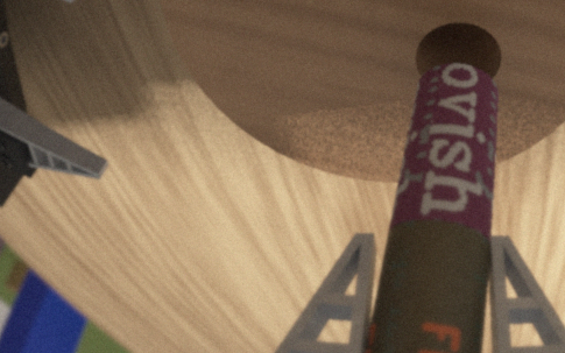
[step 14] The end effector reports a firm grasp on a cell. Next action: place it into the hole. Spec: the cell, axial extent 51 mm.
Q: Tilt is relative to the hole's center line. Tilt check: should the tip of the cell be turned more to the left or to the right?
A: left

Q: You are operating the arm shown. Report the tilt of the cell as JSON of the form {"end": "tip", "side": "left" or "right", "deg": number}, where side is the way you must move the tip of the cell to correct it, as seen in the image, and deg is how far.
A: {"end": "tip", "side": "left", "deg": 6}

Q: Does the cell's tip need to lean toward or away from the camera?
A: It needs to lean away from the camera.

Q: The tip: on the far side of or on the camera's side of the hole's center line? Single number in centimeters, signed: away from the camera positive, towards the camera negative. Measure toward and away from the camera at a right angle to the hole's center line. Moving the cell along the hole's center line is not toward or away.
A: 0.18

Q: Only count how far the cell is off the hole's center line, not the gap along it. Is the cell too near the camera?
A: No

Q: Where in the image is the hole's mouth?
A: (458, 59)

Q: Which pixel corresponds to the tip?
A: (457, 91)

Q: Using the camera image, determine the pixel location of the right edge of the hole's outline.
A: (501, 58)

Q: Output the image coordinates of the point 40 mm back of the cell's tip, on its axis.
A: (428, 319)

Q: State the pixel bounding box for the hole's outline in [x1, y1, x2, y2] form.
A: [415, 22, 501, 92]

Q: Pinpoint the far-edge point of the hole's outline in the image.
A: (459, 93)

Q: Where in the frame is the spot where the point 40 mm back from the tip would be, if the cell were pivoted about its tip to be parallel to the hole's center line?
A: (463, 306)

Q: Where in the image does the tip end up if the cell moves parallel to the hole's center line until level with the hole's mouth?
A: (456, 67)
